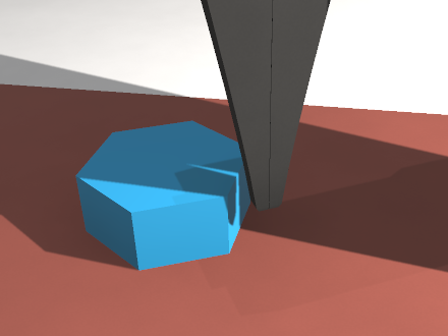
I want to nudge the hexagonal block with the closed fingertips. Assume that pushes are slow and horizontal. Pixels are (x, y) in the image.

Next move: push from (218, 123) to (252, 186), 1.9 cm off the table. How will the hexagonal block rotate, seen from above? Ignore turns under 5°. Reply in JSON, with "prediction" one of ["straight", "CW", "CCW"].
{"prediction": "CW"}
